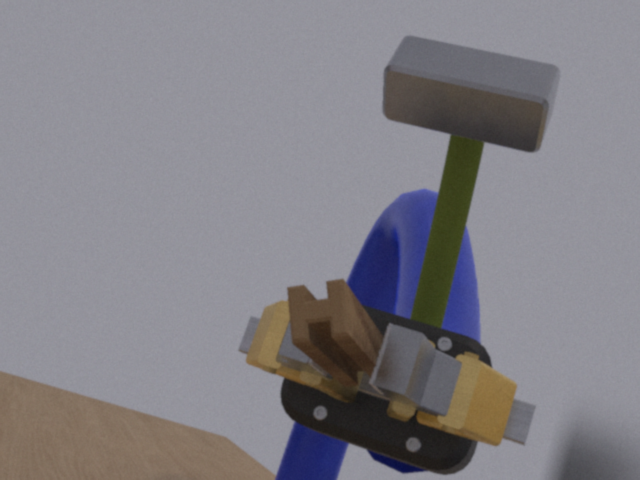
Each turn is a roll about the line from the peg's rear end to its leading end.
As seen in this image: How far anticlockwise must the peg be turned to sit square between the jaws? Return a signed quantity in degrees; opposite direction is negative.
-25

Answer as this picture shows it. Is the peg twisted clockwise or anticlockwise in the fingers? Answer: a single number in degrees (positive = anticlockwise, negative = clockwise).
25

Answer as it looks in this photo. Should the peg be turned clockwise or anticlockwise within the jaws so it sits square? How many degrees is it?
25° clockwise

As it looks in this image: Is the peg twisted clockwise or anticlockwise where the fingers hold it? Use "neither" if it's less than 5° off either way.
Anticlockwise
